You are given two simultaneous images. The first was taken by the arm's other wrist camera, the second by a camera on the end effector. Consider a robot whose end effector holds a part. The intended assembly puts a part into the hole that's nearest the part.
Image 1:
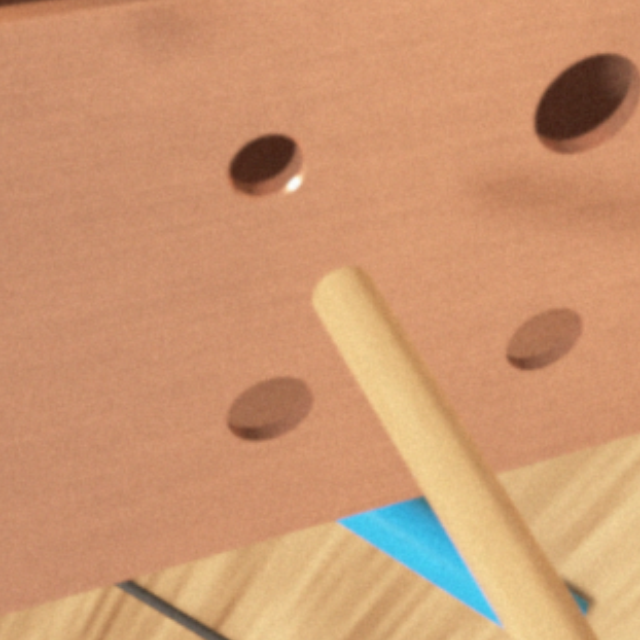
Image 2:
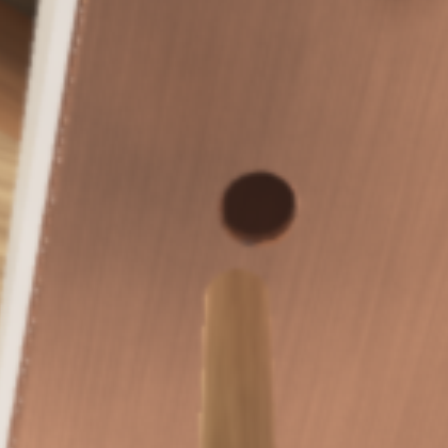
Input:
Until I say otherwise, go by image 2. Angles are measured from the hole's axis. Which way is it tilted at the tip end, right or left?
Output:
right
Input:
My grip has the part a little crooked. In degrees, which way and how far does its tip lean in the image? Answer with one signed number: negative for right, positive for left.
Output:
-3.8°
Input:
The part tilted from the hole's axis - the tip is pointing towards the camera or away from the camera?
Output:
away
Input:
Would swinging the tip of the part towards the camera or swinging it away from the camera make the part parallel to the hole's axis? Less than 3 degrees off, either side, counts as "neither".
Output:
neither
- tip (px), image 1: (343, 292)
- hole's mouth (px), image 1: (268, 168)
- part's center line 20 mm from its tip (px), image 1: (438, 448)
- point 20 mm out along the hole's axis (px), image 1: (349, 316)
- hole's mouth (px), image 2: (259, 208)
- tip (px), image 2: (237, 299)
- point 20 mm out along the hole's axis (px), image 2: (278, 296)
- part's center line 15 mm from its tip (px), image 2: (237, 375)
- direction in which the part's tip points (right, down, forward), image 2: [0.00, -0.52, 0.86]
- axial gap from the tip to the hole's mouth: 20.4 mm
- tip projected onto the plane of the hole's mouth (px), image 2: (222, 210)
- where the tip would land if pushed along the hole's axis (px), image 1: (259, 140)
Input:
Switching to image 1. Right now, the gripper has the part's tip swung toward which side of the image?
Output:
Left
